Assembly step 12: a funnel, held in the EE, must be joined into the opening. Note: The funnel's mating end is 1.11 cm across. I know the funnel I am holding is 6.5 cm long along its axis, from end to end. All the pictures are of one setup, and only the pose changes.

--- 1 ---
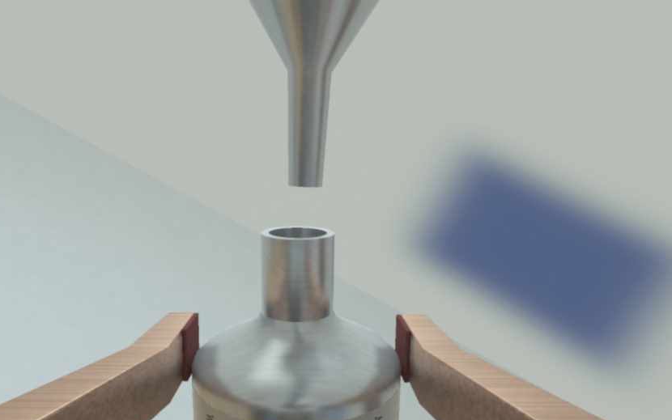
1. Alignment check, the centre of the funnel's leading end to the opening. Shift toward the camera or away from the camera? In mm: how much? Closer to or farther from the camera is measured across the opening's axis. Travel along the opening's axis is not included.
toward, 3.2 mm
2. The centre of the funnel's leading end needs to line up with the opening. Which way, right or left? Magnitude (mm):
left, 1.8 mm
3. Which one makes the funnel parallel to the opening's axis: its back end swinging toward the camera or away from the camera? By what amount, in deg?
toward, 0.9°
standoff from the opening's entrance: 11.8 mm

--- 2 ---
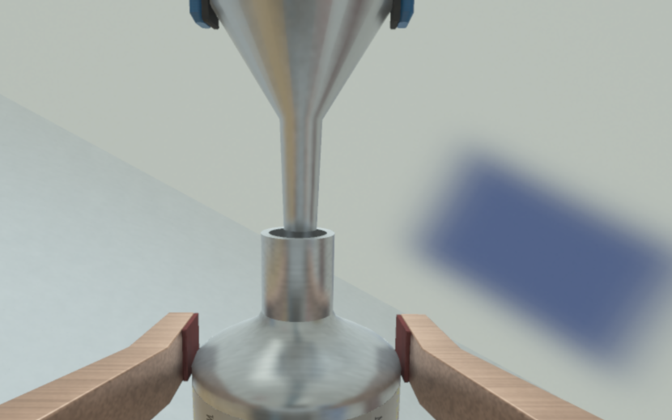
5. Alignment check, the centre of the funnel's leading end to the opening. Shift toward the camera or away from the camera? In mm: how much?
toward, 4.6 mm
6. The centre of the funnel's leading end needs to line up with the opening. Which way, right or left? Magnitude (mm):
left, 0.6 mm
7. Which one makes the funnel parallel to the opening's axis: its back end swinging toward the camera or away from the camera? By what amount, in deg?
0.0°
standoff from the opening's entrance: 0.2 mm
